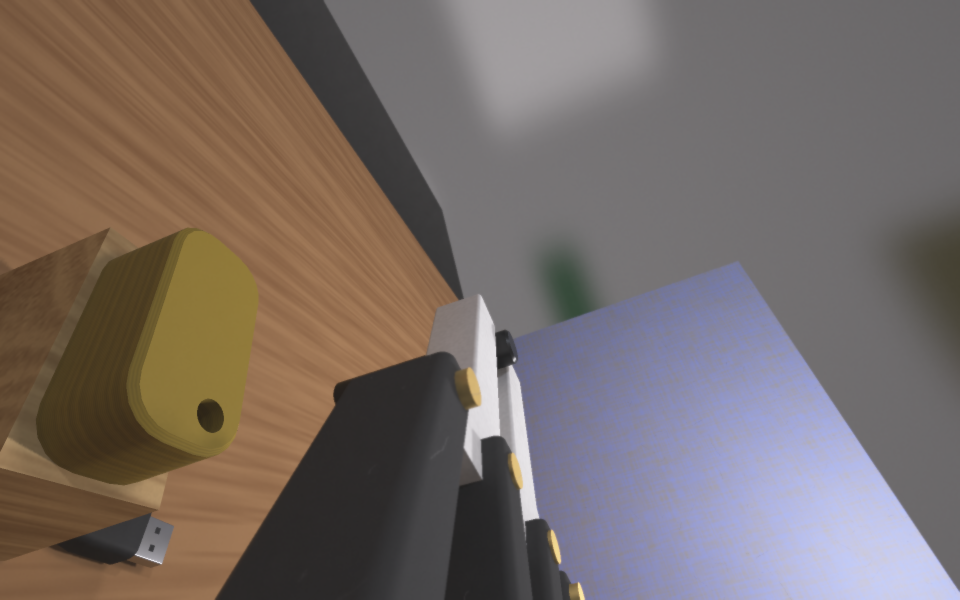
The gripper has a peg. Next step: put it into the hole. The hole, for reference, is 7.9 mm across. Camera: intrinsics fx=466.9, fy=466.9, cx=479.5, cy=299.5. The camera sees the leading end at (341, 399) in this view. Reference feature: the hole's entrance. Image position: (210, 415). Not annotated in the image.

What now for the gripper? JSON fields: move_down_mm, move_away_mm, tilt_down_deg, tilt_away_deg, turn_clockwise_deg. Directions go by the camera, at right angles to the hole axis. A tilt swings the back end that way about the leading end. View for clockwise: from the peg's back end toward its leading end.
{"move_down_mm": -6.2, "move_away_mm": -4.5, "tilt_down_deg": -2, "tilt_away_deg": 3, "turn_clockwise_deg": 0}
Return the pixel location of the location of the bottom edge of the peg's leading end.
(345, 412)
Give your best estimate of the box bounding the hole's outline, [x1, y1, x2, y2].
[197, 398, 223, 432]
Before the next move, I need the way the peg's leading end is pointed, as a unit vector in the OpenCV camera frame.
[-0.93, 0.31, 0.18]
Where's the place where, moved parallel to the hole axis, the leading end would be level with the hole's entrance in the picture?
(232, 436)
